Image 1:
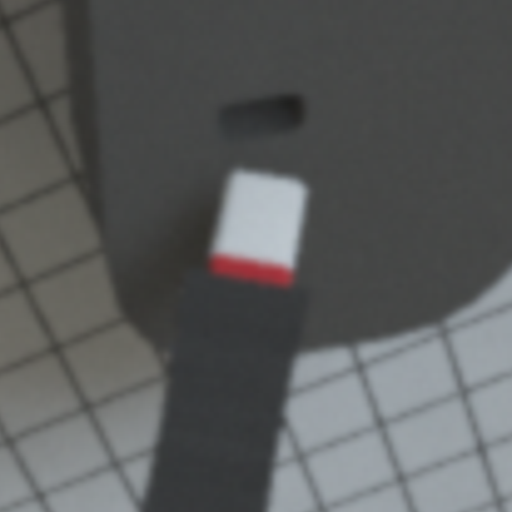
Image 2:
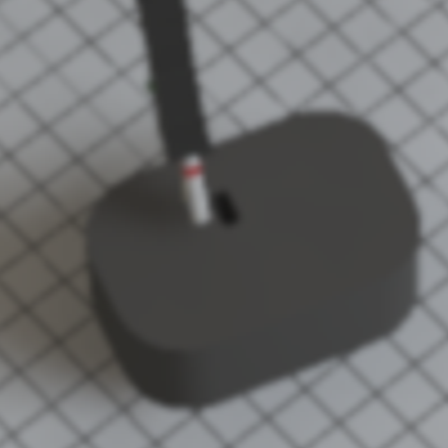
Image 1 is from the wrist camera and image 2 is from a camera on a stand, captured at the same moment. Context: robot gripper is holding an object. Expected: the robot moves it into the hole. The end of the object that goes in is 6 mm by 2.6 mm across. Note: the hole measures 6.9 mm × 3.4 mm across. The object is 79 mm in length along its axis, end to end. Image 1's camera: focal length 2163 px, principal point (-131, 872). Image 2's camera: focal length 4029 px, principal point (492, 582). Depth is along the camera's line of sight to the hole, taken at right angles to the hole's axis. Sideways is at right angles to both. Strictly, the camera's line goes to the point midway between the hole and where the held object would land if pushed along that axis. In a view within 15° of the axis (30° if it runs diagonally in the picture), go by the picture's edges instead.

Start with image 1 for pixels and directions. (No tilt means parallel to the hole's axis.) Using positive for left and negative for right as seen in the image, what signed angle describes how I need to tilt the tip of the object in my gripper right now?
17°
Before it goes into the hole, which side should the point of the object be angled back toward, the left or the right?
It should be angled back toward the left.
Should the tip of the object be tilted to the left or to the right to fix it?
The tip should be tilted to the left.
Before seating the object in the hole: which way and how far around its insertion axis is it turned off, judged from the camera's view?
clockwise 11°
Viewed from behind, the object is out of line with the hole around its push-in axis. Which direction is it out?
Clockwise
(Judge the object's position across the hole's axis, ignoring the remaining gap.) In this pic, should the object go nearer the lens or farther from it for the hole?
Nearer
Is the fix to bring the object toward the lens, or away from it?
Toward the lens, 4.6 mm.
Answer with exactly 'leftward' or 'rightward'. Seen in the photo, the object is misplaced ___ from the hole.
leftward
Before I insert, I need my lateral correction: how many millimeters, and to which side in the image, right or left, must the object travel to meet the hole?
1.3 mm, right
